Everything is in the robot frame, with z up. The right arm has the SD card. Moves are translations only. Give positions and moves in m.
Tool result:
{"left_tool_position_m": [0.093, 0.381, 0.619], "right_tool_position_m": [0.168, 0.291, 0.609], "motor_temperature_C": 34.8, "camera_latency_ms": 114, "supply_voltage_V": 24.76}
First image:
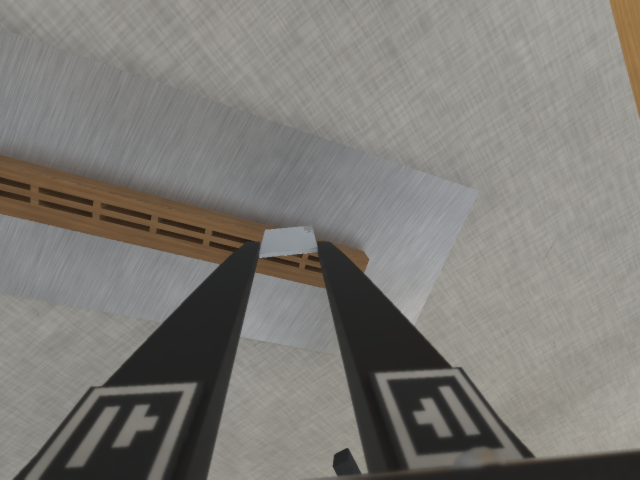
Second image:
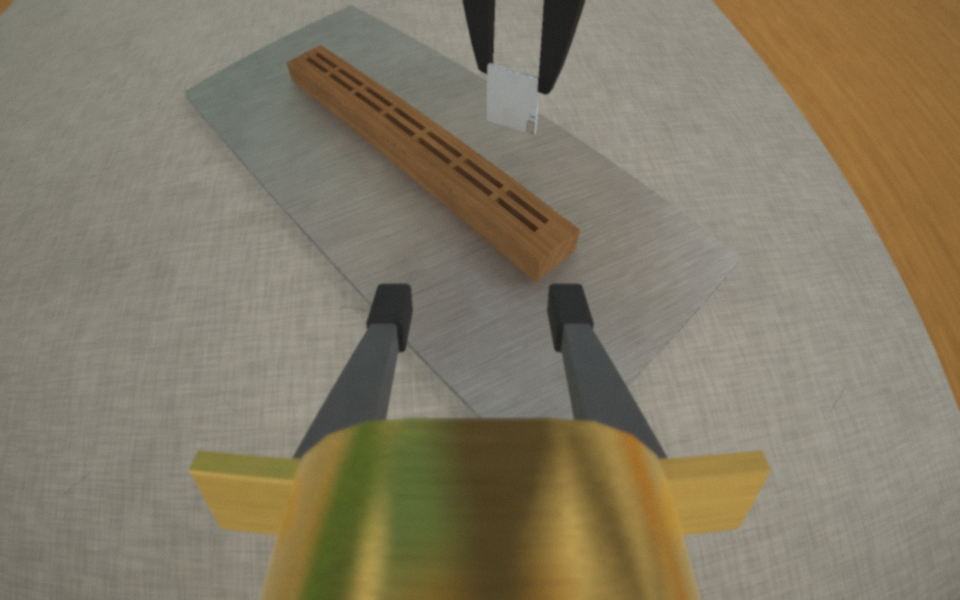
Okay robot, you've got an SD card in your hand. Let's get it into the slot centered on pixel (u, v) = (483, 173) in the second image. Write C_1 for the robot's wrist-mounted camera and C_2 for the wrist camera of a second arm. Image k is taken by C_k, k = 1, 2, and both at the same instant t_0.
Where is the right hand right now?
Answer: [0.168, 0.291, 0.609]
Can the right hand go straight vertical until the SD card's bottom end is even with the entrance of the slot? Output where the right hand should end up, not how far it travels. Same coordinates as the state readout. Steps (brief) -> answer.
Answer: Now at [0.168, 0.291, 0.609]
Move by [0.000, 0.000, -0.017]
x: 0.168 + 0.000 = 0.168
y: 0.291 + 0.000 = 0.291
z: 0.609 - 0.017 = 0.592
Answer: [0.168, 0.291, 0.592]
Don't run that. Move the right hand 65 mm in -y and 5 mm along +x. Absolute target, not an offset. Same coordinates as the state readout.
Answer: [0.173, 0.226, 0.609]
